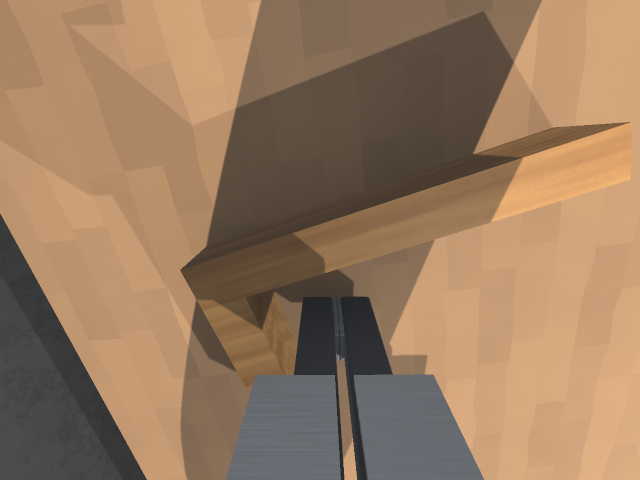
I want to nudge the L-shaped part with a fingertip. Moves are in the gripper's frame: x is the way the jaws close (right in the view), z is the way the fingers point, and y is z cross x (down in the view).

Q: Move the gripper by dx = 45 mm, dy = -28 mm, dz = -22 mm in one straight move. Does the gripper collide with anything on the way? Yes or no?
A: No
